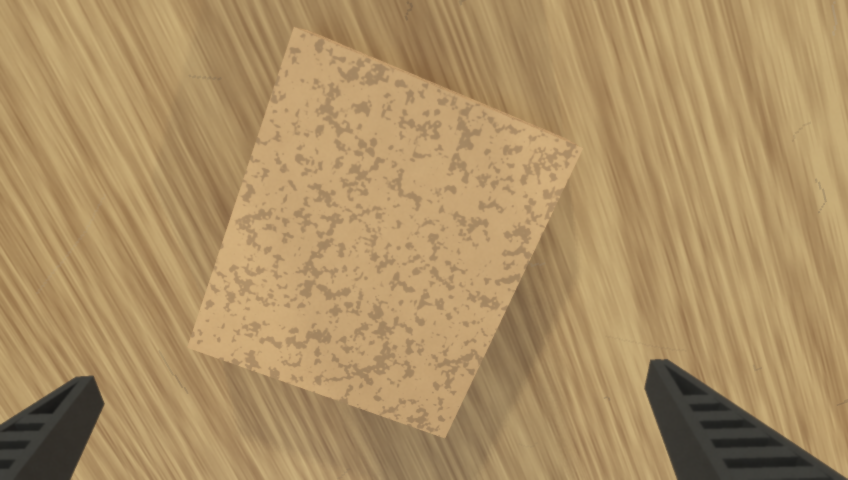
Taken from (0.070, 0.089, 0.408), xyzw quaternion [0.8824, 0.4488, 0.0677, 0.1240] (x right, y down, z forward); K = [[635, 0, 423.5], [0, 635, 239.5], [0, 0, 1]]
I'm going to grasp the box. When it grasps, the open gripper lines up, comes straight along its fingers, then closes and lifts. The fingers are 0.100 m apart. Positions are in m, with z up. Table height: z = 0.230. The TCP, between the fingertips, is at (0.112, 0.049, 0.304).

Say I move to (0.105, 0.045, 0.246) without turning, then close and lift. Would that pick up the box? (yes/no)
yes

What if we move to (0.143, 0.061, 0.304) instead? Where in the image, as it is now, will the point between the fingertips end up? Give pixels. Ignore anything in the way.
(524, 469)

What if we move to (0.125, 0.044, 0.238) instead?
(403, 311)
